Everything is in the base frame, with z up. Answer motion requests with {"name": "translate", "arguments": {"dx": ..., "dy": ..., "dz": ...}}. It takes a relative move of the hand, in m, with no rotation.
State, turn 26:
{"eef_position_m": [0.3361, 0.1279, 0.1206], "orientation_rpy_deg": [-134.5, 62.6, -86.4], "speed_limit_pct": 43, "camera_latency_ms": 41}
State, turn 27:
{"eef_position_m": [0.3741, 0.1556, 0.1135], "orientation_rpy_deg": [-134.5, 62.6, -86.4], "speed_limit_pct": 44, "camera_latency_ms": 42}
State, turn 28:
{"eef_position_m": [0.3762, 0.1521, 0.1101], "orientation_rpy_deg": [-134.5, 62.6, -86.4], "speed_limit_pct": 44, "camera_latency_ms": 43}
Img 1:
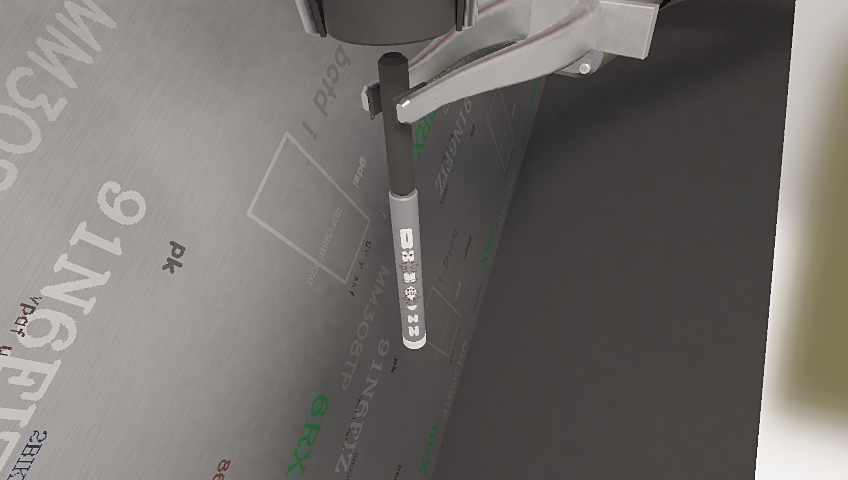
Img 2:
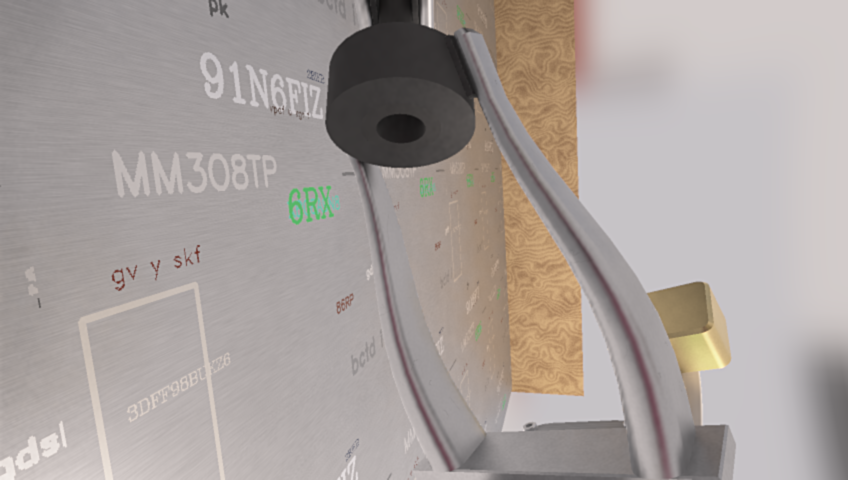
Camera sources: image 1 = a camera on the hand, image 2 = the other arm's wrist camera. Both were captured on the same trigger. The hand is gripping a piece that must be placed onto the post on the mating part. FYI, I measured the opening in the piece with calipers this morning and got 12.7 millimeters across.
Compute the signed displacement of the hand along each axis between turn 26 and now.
[0.0401, 0.0242, -0.0105]

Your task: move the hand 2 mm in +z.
{"name": "translate", "arguments": {"dx": 0.0000, "dy": 0.0000, "dz": 0.0020}}
